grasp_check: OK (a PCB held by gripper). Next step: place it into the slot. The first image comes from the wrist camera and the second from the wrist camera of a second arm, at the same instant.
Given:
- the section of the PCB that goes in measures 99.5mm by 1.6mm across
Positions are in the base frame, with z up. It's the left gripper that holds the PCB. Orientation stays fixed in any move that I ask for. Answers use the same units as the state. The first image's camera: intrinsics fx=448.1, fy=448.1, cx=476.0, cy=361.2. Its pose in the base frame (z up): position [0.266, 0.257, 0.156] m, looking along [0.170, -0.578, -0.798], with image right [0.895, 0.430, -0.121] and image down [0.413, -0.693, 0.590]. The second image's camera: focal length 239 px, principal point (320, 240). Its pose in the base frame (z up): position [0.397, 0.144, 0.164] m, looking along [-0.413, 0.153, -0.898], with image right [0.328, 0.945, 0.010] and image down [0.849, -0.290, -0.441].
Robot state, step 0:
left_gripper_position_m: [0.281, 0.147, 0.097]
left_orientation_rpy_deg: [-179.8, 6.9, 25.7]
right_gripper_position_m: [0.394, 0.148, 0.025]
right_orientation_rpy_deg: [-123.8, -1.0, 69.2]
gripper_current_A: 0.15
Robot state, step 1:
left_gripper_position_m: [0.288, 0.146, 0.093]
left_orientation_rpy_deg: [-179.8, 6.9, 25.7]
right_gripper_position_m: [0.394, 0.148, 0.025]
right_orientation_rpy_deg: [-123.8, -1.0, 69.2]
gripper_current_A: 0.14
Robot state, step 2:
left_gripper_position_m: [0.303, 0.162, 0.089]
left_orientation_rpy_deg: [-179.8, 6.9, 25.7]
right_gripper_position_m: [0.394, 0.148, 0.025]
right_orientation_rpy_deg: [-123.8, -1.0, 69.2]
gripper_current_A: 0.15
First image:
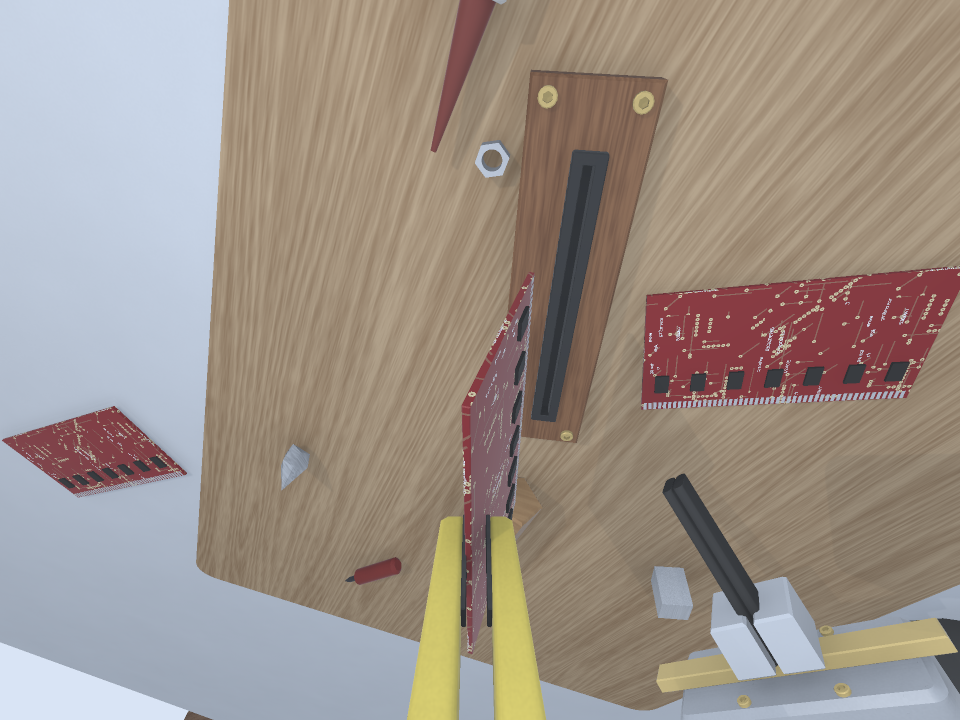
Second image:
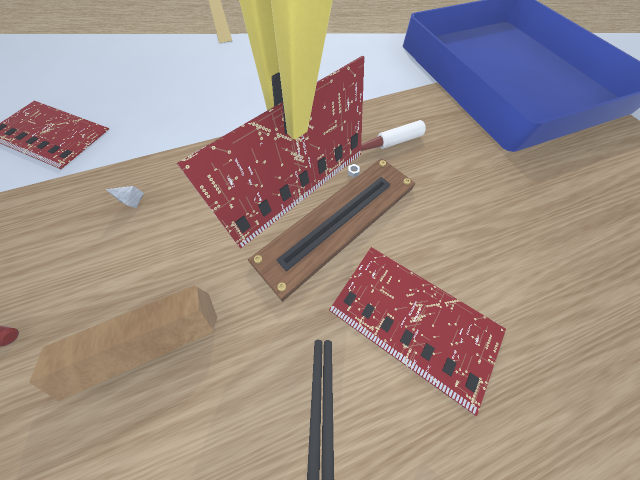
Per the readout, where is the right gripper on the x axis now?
0.394
